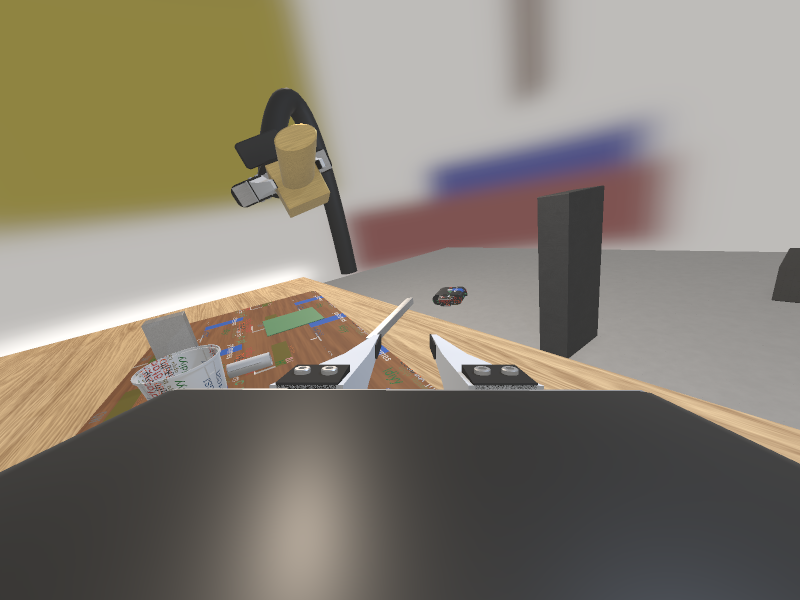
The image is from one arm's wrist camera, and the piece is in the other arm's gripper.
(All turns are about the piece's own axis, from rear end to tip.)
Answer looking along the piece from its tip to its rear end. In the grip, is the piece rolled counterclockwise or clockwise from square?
clockwise
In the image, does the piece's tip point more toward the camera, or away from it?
toward
